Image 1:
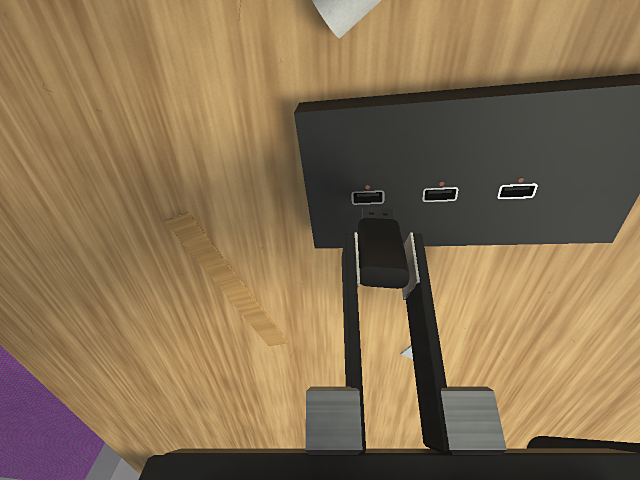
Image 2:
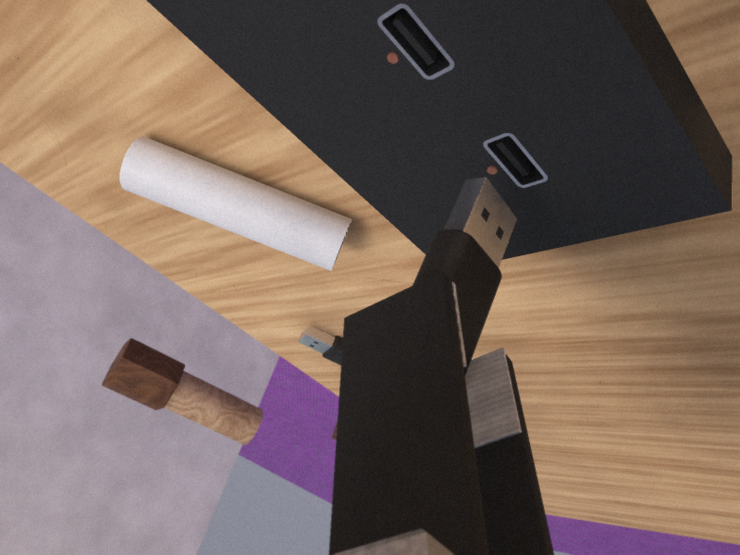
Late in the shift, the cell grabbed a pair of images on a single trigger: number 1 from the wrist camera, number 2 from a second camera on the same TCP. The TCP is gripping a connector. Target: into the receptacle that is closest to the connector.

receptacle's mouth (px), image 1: x=367, y=197
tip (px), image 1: x=377, y=212
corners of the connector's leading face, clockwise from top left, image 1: x=362, y=207, x=392, y=208, x=391, y=218, x=361, y=216
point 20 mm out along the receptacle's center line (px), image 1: x=368, y=224
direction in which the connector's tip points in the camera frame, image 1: [0.11, -0.50, 0.86]
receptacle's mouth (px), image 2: x=515, y=161
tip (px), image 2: x=492, y=198
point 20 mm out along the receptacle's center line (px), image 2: x=494, y=244
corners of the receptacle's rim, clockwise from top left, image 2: x=485, y=144, x=509, y=134, x=545, y=178, x=521, y=185
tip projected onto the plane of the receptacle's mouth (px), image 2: x=505, y=149
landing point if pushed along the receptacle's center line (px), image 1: x=376, y=197

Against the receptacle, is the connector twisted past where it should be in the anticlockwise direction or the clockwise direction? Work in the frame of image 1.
clockwise

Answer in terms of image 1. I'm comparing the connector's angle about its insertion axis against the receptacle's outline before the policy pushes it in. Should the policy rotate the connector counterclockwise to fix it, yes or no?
Yes.

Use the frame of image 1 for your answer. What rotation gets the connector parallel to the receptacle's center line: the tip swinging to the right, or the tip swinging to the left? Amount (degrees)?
right, 0.5 degrees

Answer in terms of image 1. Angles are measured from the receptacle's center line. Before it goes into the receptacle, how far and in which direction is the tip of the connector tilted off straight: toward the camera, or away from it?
7.8° away from the camera

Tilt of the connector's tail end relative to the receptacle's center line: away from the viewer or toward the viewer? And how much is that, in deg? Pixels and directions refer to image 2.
away, 5.1 degrees

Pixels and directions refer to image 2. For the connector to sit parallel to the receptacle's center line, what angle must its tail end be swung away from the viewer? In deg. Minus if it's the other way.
-5.1
